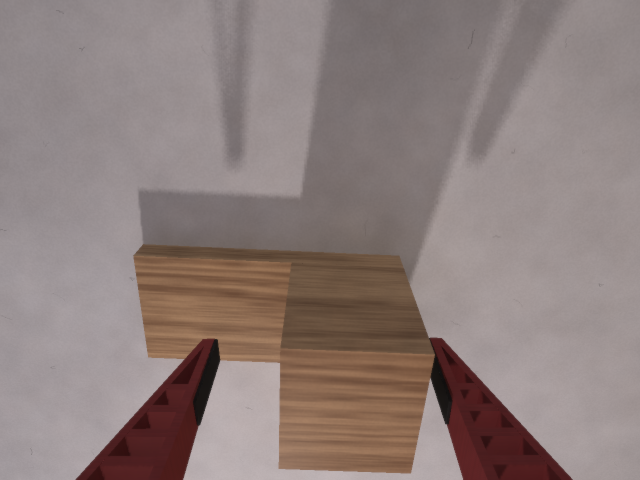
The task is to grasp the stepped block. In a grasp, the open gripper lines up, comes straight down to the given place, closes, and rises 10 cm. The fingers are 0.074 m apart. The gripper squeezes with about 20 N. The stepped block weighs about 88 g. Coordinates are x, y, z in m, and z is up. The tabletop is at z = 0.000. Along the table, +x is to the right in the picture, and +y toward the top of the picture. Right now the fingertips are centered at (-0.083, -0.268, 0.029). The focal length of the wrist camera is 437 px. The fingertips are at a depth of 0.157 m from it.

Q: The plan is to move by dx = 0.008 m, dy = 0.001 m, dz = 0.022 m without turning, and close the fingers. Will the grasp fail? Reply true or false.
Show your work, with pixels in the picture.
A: Open fingertips: (228, 393) and (465, 392)
Their height above the table: 0.051 m
Way in: clear.
The fingers overlap it by 0.009 m from their tips.
Width at the pads: 0.042 m
Once gripped, the pads press on it head-on.
Weight: about 88 g
Center of mass: (319, 341), 0.011 m horizontally from the middle of where it's gripped
The pads can hold that.
Answer: false

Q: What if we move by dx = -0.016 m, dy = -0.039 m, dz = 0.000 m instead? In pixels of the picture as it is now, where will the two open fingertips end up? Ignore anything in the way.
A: (187, 428) and (373, 428)

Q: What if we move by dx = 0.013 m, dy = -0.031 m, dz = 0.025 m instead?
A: (251, 472) and (472, 471)

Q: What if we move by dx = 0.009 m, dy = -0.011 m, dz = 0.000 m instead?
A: (246, 373) and (446, 372)
